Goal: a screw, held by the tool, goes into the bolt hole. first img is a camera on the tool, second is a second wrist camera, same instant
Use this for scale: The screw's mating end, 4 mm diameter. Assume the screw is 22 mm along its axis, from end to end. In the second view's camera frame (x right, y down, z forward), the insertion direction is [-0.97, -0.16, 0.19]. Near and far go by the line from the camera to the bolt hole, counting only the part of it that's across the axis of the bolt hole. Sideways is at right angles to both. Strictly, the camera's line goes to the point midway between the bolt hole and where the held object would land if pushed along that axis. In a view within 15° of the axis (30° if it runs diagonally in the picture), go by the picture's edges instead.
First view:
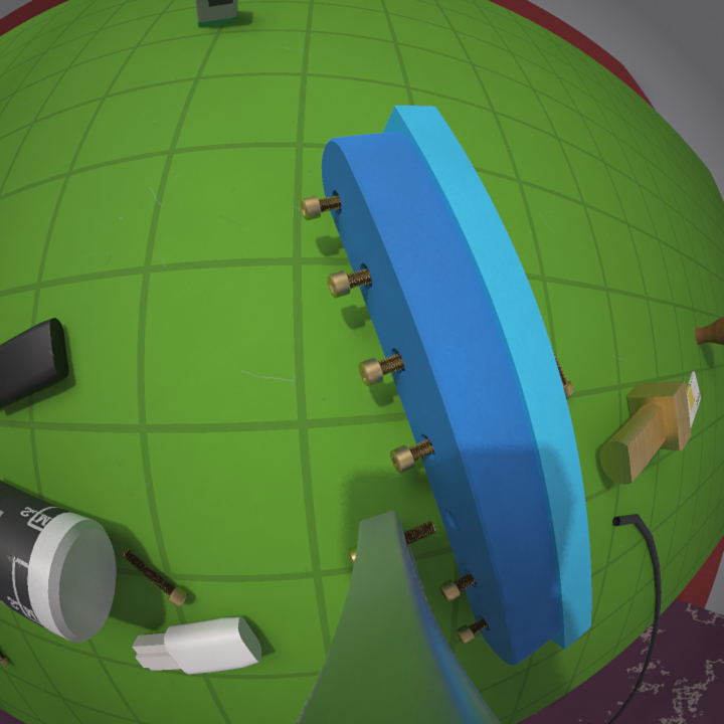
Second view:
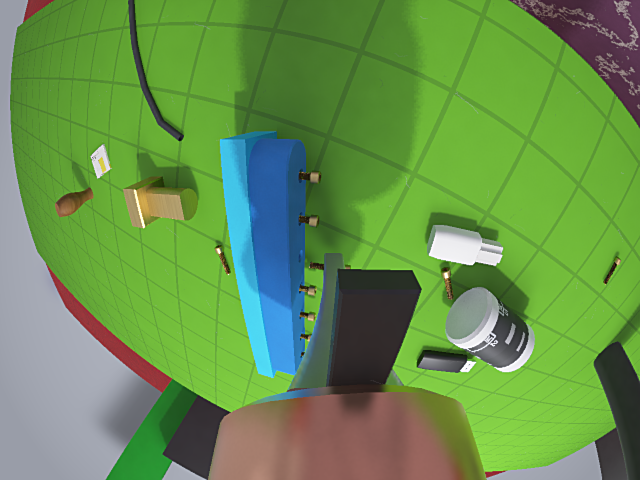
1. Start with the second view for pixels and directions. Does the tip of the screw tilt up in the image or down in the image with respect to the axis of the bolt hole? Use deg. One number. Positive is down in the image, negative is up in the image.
1.7
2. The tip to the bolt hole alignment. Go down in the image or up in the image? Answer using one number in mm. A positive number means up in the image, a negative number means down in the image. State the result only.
3.8
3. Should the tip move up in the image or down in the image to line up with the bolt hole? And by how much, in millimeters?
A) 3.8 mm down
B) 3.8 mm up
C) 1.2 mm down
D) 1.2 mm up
B
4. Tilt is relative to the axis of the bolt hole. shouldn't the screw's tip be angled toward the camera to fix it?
no
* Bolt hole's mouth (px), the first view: (452, 520)
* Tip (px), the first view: (432, 526)
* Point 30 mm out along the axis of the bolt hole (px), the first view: (350, 569)
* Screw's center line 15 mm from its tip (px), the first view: (378, 549)
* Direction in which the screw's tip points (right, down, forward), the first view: [0.93, -0.32, 0.18]
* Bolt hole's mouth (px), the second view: (300, 256)
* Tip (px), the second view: (310, 265)
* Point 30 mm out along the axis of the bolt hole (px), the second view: (353, 265)
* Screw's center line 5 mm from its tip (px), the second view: (319, 266)
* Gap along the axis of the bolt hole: 6.4 mm
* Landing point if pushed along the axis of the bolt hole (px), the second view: (299, 263)
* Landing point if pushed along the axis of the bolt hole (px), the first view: (454, 515)
